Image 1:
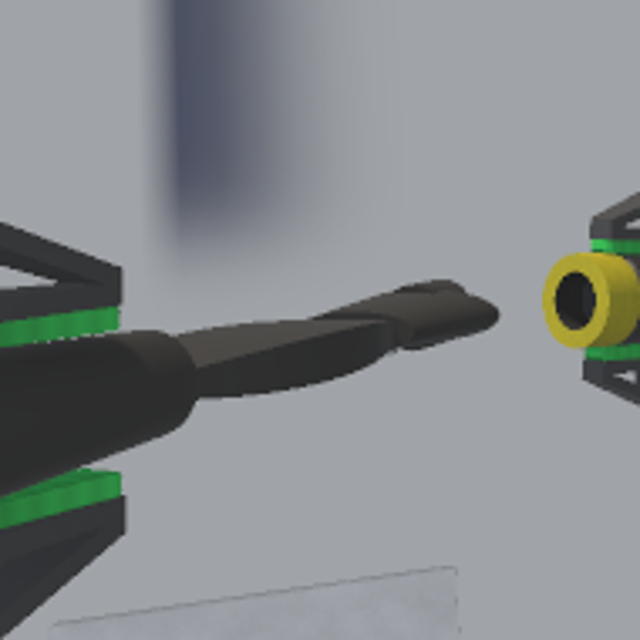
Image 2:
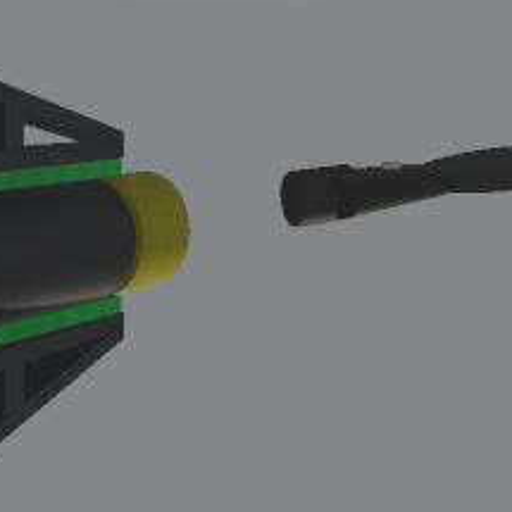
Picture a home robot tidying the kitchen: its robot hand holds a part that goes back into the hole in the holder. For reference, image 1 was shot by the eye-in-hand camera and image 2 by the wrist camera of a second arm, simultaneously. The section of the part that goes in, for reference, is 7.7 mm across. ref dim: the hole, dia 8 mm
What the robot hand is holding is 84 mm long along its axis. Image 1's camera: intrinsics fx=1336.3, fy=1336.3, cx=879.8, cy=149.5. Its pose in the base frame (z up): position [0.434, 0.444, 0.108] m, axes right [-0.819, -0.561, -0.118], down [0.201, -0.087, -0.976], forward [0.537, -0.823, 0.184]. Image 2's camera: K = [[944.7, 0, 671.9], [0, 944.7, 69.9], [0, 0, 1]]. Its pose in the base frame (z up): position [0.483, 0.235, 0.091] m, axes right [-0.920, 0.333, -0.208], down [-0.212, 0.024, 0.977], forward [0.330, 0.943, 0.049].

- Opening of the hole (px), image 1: [575, 300]
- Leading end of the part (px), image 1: [444, 310]
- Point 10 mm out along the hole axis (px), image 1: [517, 303]
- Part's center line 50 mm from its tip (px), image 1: [170, 378]
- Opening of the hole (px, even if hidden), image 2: [146, 228]
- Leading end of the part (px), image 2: [291, 199]
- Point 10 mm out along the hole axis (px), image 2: [216, 215]
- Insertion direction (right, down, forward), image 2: [-0.34, 0.00, -0.94]
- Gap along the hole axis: 22.0 mm
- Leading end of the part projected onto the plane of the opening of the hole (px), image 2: [151, 224]
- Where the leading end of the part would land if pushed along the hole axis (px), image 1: [578, 304]

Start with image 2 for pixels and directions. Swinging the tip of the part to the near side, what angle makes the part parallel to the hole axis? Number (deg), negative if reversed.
26

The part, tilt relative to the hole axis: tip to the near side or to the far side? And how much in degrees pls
Far side, 26°

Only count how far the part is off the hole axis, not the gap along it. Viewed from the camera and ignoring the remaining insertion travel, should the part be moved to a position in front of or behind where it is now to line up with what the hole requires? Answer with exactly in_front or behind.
behind

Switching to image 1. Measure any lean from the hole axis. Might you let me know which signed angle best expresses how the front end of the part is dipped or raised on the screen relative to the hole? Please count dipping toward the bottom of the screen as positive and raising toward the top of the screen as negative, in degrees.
-5°

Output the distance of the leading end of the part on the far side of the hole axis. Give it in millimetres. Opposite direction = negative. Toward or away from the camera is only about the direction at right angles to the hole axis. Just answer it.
-0.7
